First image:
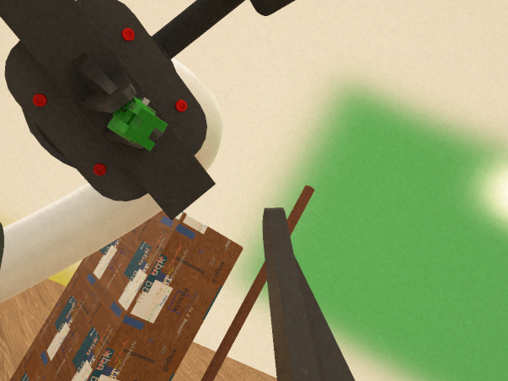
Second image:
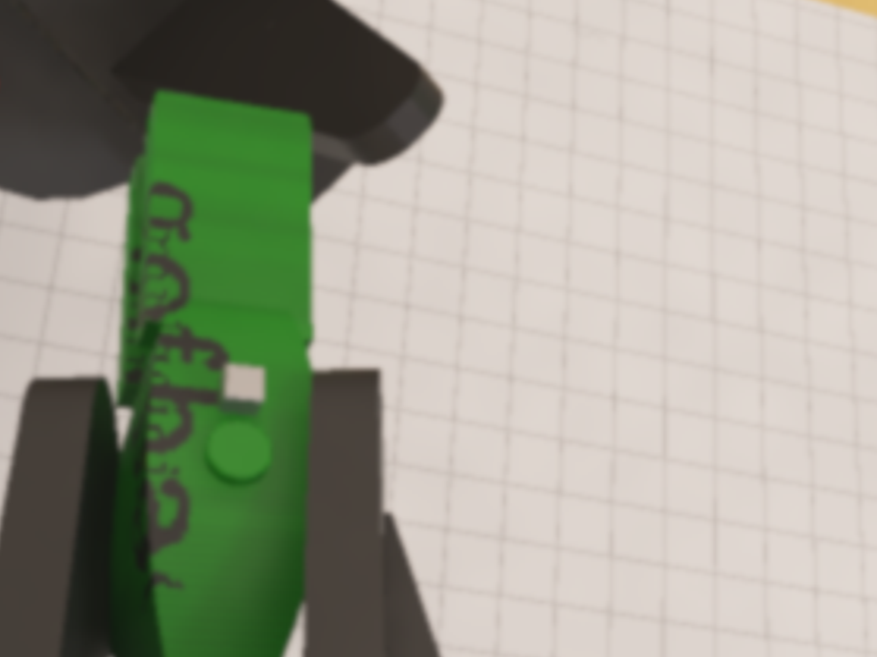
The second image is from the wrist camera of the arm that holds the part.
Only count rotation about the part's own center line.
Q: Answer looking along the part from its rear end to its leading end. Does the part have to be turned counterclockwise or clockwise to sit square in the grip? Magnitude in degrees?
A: Counterclockwise, 18°
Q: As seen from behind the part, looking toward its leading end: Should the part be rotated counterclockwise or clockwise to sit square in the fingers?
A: Counterclockwise
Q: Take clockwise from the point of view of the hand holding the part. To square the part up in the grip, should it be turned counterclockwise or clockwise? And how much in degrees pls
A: Counterclockwise, 18°
